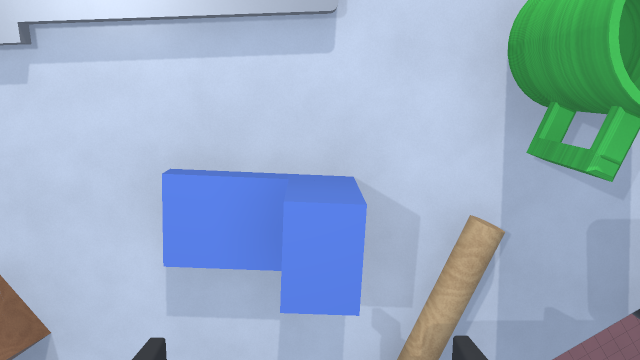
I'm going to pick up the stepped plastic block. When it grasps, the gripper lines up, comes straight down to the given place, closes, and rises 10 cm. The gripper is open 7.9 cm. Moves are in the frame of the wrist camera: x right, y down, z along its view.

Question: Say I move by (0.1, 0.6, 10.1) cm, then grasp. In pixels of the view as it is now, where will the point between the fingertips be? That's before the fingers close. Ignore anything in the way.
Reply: (315, 291)

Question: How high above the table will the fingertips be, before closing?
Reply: 4.5 cm

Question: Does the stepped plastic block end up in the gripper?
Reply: Yes.

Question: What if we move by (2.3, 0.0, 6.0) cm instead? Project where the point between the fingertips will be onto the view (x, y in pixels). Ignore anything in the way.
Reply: (371, 298)

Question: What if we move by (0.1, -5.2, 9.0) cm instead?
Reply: (315, 170)

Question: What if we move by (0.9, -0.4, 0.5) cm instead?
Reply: (343, 333)

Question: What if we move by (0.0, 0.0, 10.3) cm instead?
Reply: (314, 277)

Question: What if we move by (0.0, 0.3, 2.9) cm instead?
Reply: (311, 329)

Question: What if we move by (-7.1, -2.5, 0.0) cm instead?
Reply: (54, 261)
